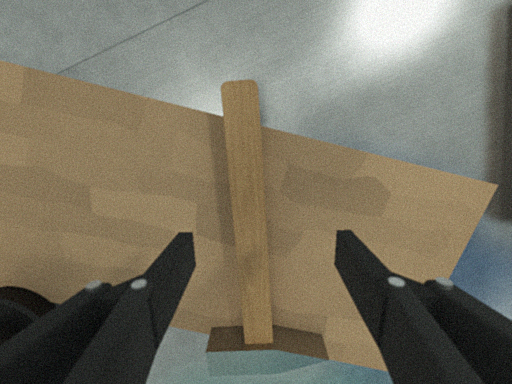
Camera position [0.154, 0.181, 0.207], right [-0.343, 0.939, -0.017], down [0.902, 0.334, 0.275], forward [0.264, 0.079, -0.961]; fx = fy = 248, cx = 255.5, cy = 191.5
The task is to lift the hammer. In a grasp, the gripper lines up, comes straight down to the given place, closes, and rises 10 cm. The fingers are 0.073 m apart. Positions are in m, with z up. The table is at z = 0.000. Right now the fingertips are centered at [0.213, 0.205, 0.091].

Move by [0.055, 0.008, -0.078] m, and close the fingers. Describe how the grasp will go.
It swings in the fingers, since they grip too far from its center of mass.

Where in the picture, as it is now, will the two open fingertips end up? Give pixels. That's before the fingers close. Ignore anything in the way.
[208, 260] and [291, 260]

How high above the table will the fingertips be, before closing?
0.014 m
